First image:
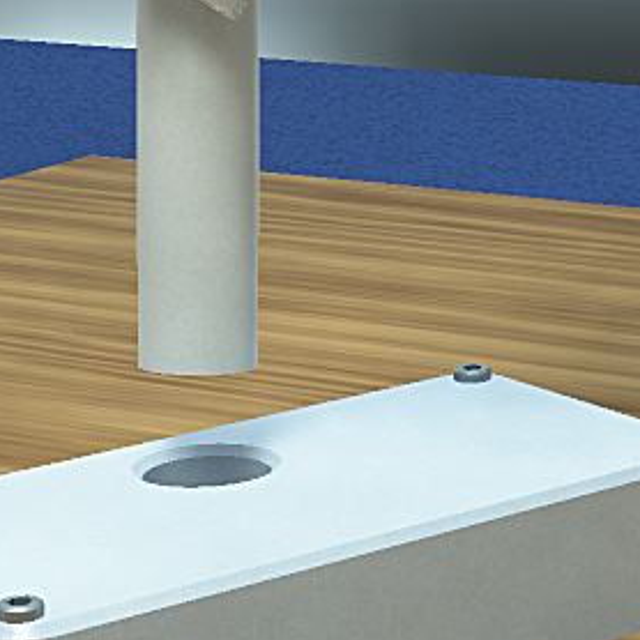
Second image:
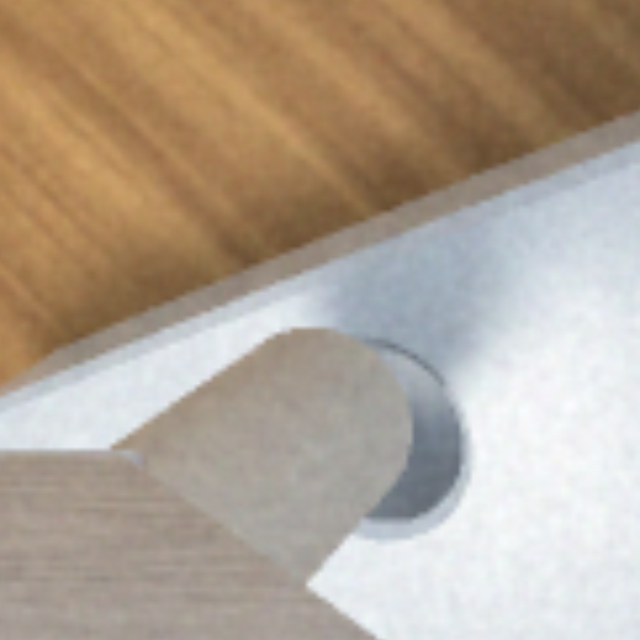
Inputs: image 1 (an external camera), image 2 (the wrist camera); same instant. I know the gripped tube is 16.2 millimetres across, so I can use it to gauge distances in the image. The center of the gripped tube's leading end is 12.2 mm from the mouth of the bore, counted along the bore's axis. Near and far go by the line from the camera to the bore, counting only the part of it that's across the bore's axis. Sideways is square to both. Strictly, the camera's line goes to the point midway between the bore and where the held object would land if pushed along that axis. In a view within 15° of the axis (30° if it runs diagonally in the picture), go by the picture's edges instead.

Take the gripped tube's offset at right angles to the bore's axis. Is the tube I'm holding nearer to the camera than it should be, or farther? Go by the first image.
It's farther than it should be.
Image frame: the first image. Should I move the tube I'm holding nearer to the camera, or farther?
I should move it nearer.
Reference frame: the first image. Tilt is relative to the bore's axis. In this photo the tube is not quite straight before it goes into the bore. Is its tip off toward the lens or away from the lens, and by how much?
Toward the lens, 6°
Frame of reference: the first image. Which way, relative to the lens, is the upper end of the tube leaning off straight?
Away from the lens
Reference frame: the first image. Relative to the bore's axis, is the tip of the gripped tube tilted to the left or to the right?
Left
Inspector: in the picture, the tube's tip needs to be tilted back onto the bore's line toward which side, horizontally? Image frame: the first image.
Right
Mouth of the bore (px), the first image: [206, 465]
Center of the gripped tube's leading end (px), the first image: [198, 365]
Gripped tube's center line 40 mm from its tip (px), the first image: [197, 72]
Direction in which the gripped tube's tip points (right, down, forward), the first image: [-0.03, 0.99, 0.16]
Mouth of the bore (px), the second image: [368, 441]
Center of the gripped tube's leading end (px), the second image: [318, 422]
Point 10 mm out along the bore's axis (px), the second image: [326, 485]
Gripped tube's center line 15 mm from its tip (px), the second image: [252, 480]
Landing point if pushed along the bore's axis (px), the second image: [370, 371]
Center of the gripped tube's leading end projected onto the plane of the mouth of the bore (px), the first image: [203, 451]
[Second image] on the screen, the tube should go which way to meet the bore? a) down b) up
a
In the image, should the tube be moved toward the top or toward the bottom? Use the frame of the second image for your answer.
Bottom
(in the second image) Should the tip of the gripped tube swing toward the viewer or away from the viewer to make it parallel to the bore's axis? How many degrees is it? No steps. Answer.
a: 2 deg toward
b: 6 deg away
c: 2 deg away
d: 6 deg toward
d
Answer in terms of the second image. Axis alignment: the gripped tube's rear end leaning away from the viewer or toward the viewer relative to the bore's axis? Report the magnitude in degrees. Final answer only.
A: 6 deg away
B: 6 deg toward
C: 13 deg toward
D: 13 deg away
B
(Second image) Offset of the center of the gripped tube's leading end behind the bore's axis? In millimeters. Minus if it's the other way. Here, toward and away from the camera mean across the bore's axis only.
-5.3
